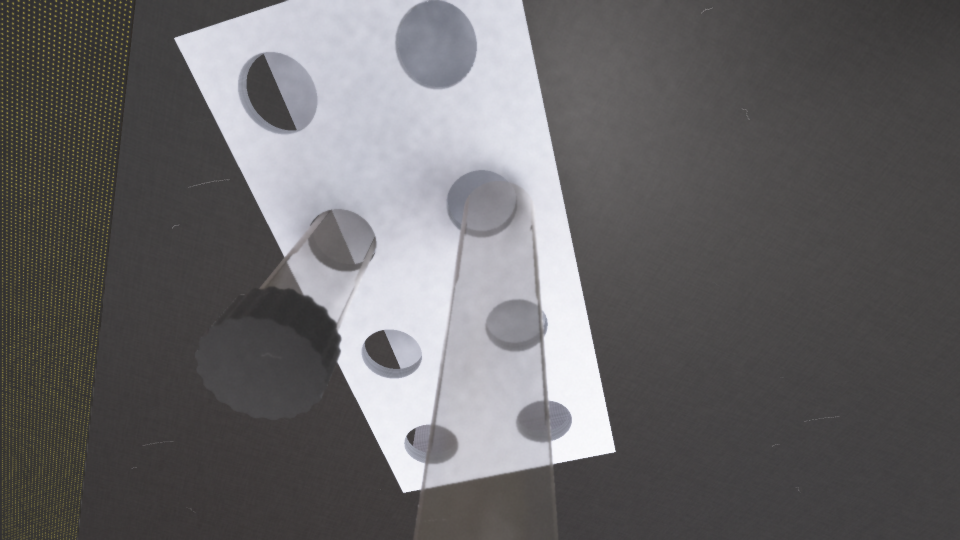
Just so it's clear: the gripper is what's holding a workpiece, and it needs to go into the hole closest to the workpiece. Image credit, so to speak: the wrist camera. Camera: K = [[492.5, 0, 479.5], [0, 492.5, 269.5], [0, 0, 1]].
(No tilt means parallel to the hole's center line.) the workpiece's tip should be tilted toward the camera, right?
no

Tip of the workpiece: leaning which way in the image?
Right

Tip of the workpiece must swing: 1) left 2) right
1

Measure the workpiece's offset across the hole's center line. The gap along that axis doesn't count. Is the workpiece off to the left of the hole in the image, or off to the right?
It's off to the right.
